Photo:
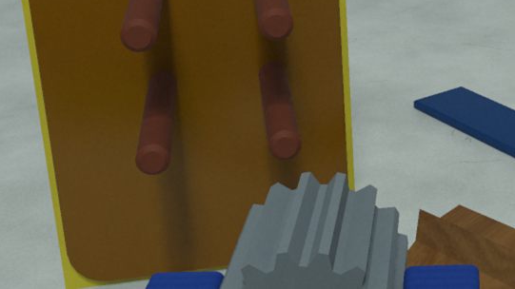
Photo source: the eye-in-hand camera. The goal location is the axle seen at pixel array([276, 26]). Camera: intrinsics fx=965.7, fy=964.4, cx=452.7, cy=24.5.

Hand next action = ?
Swing the held cog's rear end 13° to the right, pivoting on its leading end. Move the held cog 13 mm toward the viewer. Then slide it straight on.
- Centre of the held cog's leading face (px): (325, 245)
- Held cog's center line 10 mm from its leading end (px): (317, 282)
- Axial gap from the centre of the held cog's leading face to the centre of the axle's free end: 75 mm
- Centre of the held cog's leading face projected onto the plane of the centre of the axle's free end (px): (288, 79)
